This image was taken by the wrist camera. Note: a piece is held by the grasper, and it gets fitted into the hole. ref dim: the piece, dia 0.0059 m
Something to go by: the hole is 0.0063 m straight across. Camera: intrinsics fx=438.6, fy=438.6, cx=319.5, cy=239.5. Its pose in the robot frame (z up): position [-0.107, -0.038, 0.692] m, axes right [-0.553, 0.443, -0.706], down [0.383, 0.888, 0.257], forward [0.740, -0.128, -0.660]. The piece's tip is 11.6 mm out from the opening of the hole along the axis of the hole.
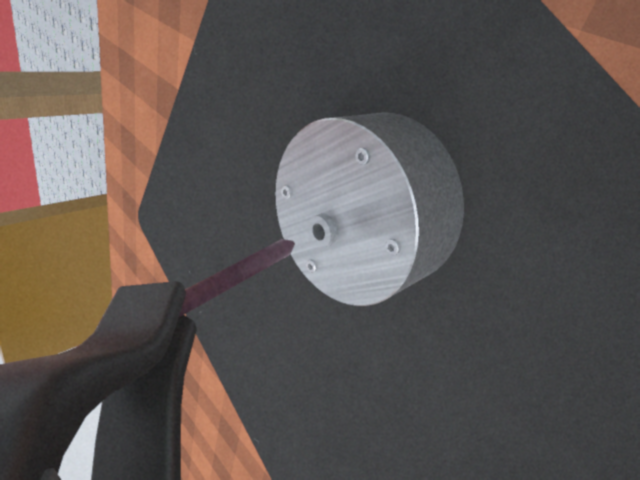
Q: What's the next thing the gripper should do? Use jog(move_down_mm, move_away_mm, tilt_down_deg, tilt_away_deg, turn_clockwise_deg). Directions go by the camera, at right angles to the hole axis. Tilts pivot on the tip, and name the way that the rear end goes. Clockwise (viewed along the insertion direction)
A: jog(-0.7, -1.1, -7, 0, 0)
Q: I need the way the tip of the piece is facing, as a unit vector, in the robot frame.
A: [-0.03, -0.13, -0.99]
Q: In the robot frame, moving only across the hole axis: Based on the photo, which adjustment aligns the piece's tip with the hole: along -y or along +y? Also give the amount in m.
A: 0.000 m
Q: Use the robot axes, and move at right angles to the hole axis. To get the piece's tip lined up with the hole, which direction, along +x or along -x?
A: -x
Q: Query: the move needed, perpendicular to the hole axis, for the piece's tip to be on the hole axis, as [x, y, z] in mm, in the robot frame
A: [-1.3, -0.5, 0.0]
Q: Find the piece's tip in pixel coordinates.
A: [292, 243]
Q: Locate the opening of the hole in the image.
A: [318, 232]
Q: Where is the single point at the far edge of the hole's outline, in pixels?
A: [312, 233]
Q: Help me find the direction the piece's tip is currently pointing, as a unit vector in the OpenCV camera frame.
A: [0.66, -0.38, 0.65]
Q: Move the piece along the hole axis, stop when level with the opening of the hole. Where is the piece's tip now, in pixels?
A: [317, 234]
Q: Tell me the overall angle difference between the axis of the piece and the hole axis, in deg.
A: 7
